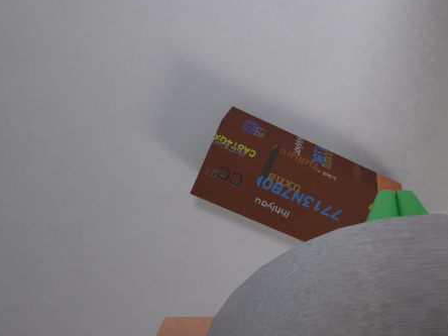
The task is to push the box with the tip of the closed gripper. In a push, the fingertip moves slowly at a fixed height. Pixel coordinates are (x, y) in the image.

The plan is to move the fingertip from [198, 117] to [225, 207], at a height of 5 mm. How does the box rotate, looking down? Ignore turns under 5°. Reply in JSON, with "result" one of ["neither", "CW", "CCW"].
{"result": "CCW"}
